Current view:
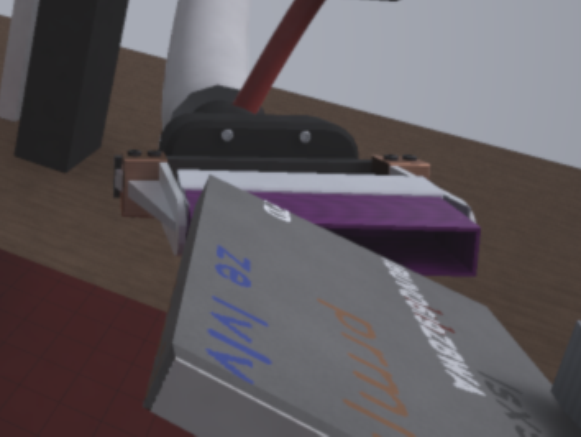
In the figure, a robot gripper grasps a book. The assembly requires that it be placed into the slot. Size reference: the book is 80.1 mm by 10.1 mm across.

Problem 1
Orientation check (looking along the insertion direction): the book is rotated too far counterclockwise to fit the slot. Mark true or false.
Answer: False
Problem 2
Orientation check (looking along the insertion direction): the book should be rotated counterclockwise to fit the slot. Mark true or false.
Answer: True
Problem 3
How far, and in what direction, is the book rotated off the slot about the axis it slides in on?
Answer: 22 degrees clockwise
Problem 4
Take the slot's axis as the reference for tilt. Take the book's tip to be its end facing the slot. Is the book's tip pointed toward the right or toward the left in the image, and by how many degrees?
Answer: Toward the right, 10°
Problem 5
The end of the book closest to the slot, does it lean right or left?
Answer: It leans right.
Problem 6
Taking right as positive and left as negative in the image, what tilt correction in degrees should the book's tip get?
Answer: -10°
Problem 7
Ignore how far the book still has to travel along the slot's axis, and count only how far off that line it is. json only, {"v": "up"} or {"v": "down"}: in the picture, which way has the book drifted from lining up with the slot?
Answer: {"v": "up"}
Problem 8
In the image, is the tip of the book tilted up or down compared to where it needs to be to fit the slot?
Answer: down
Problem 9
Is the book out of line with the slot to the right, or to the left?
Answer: left
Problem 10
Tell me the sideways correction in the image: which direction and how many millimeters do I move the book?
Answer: Right, 4 mm
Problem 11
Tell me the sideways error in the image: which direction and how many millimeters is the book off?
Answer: Left, 4 mm
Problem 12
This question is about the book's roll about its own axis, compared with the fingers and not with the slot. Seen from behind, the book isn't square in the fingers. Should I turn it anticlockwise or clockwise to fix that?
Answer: anticlockwise
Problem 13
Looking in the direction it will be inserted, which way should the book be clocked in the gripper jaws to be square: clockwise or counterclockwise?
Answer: Counterclockwise
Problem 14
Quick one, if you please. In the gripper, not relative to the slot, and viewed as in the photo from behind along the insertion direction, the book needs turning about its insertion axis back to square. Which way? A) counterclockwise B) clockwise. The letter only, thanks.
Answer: A
